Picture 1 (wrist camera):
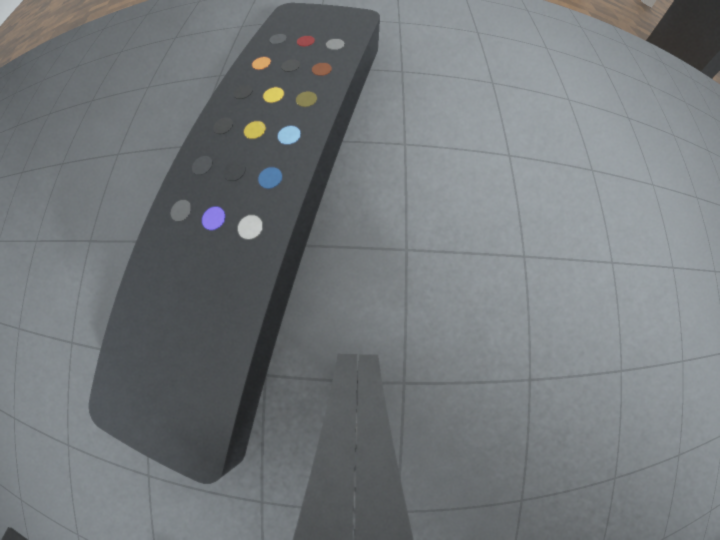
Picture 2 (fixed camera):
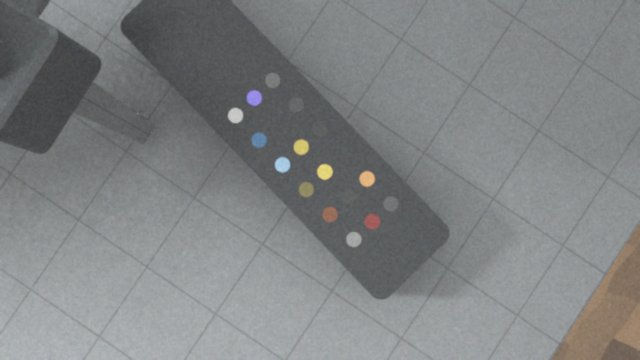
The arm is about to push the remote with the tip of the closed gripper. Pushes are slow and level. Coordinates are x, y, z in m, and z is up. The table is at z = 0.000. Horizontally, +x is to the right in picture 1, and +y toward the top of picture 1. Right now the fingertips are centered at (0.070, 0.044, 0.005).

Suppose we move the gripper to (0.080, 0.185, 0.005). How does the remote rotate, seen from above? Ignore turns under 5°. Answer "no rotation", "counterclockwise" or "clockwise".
no rotation

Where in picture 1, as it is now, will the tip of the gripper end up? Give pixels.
(380, 35)

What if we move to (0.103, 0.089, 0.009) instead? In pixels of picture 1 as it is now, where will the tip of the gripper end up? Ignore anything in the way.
(464, 218)

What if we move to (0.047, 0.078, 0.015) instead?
(276, 242)
